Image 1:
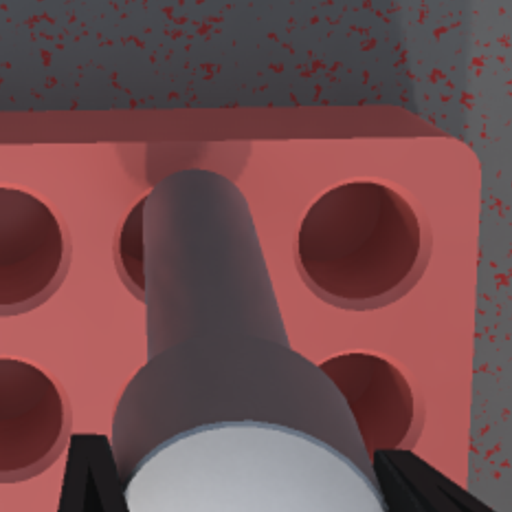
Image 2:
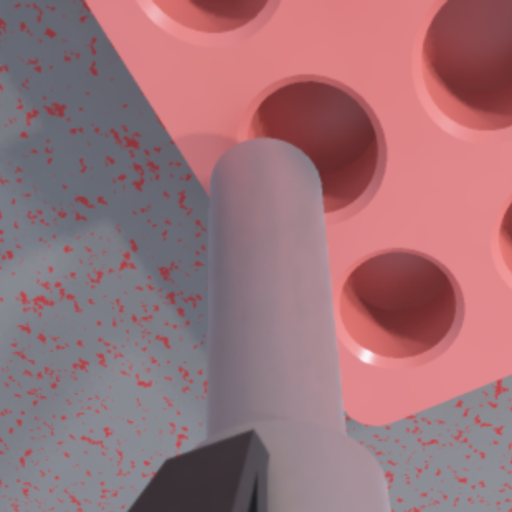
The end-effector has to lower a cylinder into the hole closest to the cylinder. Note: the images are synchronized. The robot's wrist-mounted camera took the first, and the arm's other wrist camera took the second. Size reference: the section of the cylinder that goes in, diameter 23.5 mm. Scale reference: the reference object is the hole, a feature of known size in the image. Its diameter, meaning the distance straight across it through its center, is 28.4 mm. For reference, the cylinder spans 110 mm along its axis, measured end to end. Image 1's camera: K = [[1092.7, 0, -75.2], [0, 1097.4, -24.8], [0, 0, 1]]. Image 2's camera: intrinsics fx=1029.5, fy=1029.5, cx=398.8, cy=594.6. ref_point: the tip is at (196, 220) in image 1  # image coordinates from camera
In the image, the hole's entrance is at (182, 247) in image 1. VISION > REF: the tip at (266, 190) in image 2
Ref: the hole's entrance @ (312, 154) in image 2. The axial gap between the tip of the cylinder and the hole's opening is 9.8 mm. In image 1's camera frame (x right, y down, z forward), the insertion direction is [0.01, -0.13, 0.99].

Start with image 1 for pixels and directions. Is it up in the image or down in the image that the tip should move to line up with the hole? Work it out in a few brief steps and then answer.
Tip at (196, 220), hole at (182, 247)
Gap along the axis ≈ 9.8 mm
Pushed straight in, it lands at (186, 205)
Its miss has a component of 41.8 px up in the image
Scale that way ≈ 4.18 px/mm
Offset = 41.8 / 4.18 = 10.0 mm
Answer: down
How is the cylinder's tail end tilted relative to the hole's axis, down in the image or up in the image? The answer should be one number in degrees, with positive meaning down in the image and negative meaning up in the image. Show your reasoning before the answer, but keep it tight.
Tip at (196, 220)
50 mm back along its center line: (213, 325)
If it were straight, that would be at (264, 318)
The difference has a component of 9.0 px down in the image
At about 5.4 px/mm, that's 9.0 / 5.4 = 1.7 mm
Its tail end leans asin(1.7 / 50) = 2° that way, so its tip points up in the image
Answer: +2
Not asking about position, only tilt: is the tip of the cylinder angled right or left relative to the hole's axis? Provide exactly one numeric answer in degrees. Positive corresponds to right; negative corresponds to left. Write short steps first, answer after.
Tip at (196, 220)
50 mm back along its center line: (213, 325)
If it were straight, that would be at (264, 318)
The difference has a component of 49.3 px left
At about 5.65 px/mm, that's 49.3 / 5.65 = 8.7 mm
Its tail end leans asin(8.7 / 50) = 10° that way, so its tip points right
Answer: +10
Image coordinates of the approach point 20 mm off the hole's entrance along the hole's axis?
(203, 281)
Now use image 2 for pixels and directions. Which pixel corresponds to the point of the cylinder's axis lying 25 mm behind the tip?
(269, 262)
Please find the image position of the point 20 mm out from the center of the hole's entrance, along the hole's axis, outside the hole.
(305, 194)
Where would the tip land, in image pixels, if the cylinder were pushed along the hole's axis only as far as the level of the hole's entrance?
(270, 171)
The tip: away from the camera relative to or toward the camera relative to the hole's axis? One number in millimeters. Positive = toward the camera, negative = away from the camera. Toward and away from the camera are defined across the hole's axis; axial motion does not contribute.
-5.9
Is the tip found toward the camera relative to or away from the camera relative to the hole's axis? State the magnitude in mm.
5.9 mm away
